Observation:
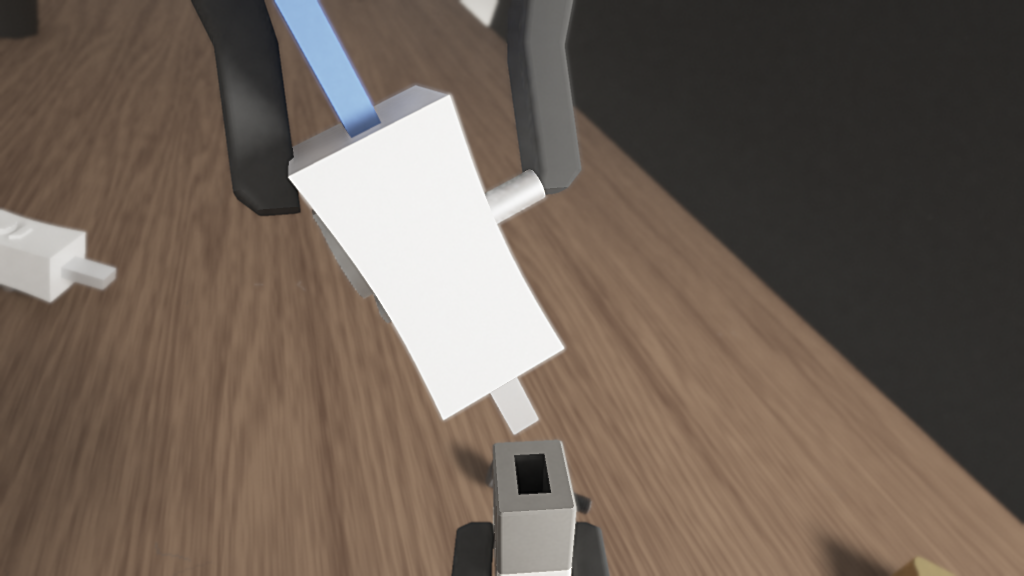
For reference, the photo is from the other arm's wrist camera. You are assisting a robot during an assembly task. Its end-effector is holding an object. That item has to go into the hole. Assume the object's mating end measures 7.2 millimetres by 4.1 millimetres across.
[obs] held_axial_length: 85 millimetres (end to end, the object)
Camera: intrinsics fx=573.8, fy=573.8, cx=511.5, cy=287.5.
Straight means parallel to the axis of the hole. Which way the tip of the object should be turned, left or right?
It should be turned to the left.
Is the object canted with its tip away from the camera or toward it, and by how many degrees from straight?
Tip away from the camera, 3.2°
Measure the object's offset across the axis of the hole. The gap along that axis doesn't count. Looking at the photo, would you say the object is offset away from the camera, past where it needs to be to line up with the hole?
Yes
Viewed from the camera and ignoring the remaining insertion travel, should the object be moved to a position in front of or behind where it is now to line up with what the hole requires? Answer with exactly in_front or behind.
in_front
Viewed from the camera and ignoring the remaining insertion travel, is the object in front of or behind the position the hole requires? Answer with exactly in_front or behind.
behind
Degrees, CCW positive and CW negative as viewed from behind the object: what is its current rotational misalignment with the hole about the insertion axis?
16.3°
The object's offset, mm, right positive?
-2.3 mm
